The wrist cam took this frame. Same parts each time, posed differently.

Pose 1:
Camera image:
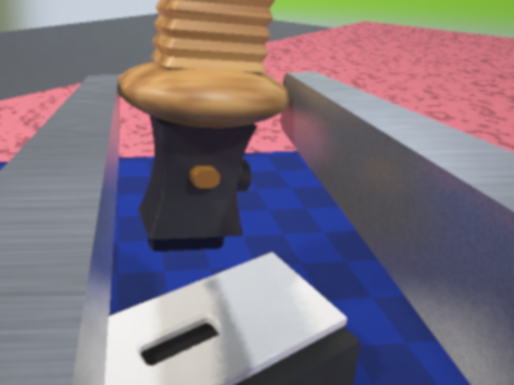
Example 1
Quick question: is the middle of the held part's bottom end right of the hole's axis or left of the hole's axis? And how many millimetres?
Right, 0.8 mm
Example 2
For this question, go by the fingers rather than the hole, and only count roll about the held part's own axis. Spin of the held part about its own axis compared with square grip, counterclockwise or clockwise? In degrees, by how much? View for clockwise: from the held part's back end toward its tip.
Counterclockwise, 11 degrees
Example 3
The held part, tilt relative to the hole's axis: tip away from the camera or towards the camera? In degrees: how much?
Towards, 7 degrees
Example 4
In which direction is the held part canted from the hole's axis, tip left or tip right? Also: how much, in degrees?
Left, 5 degrees
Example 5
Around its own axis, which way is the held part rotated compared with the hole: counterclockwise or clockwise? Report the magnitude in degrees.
Clockwise, 14 degrees
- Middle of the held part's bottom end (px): (185, 246)
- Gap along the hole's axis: 21.5 mm

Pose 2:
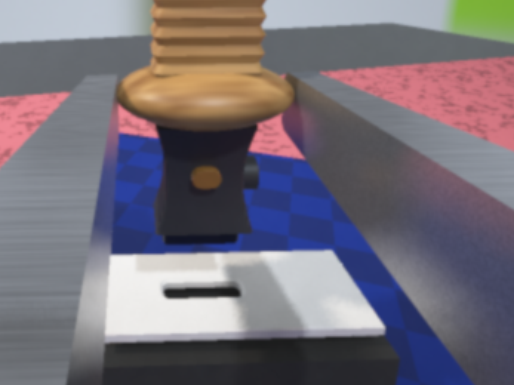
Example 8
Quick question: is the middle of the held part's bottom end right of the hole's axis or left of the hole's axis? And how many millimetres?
Left, 1.0 mm
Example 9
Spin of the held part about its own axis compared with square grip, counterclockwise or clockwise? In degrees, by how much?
0 degrees
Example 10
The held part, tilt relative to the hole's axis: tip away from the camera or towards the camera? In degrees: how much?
0 degrees
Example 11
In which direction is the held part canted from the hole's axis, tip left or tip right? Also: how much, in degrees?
0 degrees
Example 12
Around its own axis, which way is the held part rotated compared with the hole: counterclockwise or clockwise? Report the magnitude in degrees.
0 degrees
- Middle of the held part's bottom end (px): (199, 239)
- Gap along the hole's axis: 16.5 mm

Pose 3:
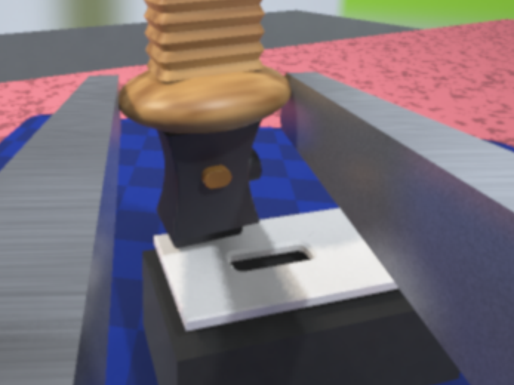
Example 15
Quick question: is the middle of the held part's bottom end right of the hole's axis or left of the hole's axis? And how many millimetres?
Left, 15.7 mm
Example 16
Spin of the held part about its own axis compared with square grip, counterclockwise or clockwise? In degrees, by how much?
Counterclockwise, 13 degrees
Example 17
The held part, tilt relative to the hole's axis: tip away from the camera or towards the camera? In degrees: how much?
Away, 1 degree
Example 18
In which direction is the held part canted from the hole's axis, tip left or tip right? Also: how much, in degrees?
Right, 2 degrees
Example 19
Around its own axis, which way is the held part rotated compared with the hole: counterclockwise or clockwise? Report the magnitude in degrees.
Counterclockwise, 2 degrees
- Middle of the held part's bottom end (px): (206, 237)
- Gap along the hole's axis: 2.1 mm

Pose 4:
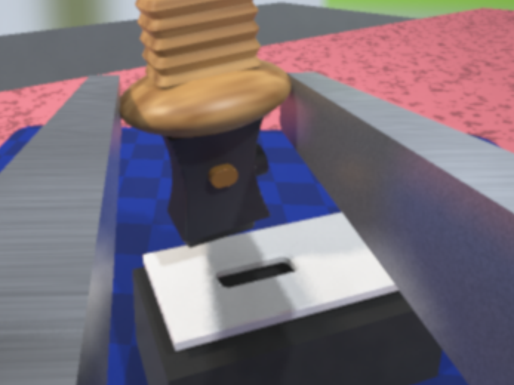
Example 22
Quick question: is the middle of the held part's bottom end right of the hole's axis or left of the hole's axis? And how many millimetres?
Left, 9.3 mm
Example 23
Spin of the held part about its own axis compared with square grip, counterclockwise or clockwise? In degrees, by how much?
Counterclockwise, 13 degrees
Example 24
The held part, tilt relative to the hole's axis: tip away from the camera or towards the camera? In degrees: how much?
Away, 3 degrees
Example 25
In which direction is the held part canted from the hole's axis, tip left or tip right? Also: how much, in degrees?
Right, 5 degrees
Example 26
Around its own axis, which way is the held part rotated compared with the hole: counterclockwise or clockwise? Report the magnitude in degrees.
0 degrees
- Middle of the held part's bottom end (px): (219, 234)
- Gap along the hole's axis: 8.4 mm

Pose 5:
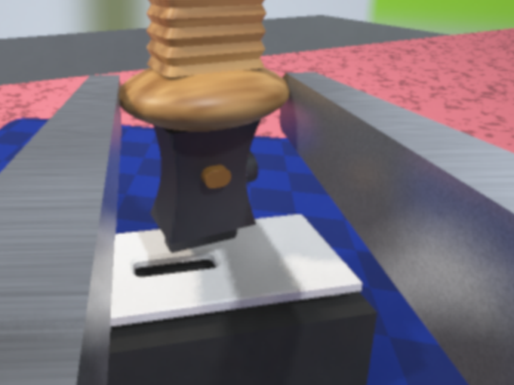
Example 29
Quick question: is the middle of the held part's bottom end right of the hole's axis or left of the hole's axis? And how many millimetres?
Right, 6.4 mm
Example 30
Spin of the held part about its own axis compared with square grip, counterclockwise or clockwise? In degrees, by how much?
Counterclockwise, 17 degrees
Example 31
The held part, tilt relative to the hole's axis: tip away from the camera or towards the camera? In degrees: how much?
Towards, 1 degree
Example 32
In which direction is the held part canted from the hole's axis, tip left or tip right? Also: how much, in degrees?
0 degrees
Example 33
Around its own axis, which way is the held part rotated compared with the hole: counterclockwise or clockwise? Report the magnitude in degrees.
Counterclockwise, 9 degrees
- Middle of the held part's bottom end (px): (201, 241)
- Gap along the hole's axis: 4.9 mm

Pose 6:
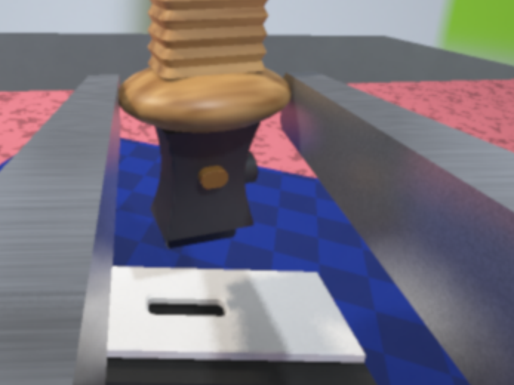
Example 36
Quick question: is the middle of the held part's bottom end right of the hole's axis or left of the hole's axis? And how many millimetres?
Right, 1.7 mm
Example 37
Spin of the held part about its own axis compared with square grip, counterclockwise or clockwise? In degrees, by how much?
Counterclockwise, 13 degrees
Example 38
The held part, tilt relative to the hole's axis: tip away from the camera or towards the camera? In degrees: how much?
Away, 1 degree
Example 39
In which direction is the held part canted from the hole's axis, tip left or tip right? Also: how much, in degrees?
Right, 3 degrees
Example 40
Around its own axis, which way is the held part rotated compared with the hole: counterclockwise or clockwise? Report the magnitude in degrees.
Counterclockwise, 13 degrees
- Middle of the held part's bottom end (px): (199, 238)
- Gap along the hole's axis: 21.3 mm

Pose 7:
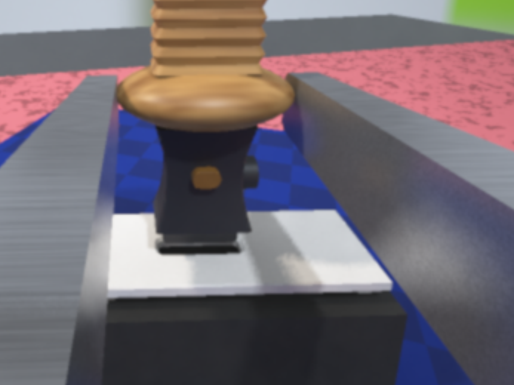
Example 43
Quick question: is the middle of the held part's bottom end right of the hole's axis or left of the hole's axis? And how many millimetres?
0.0 mm
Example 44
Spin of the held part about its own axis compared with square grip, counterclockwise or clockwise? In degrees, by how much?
0 degrees
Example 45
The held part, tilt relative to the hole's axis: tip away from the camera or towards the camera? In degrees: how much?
0 degrees
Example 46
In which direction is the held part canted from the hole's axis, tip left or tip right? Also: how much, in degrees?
0 degrees
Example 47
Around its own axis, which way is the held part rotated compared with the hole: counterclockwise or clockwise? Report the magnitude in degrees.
0 degrees
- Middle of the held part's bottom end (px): (199, 238)
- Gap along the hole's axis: 1.8 mm

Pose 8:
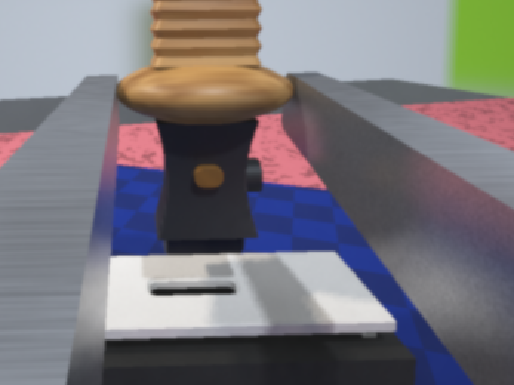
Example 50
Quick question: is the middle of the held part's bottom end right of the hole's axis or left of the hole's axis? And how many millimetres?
Right, 2.5 mm
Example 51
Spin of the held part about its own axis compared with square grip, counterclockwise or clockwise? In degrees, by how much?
0 degrees
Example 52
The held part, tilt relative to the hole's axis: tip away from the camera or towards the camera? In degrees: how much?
0 degrees
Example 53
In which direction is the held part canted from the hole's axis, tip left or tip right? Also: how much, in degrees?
0 degrees
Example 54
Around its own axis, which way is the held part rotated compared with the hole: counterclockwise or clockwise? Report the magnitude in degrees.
0 degrees
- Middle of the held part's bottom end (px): (203, 250)
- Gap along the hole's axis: 9.1 mm
